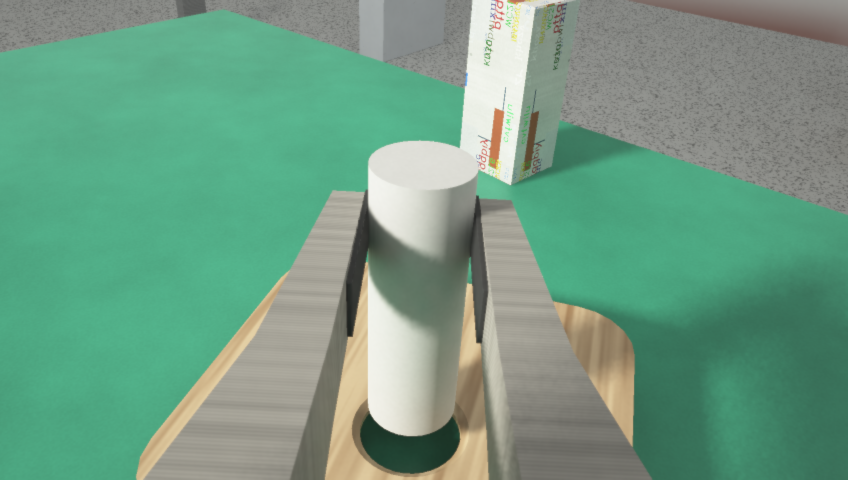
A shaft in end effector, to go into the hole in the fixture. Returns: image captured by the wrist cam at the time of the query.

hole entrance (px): (410, 427)
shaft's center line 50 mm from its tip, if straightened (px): (421, 207)
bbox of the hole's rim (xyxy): [359, 389, 460, 469]
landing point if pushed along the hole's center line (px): (410, 421)
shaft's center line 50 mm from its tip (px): (421, 205)
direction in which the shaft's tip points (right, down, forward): [-0.05, 0.84, 0.54]
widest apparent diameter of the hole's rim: 101 px
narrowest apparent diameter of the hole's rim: 79 px
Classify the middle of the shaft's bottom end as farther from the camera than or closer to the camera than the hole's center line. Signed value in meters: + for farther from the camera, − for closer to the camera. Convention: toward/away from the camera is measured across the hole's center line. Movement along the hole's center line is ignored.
0.0016
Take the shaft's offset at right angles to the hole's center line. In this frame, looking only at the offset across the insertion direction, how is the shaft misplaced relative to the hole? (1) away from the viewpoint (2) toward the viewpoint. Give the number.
1
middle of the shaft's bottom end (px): (411, 401)
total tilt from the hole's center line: 1°
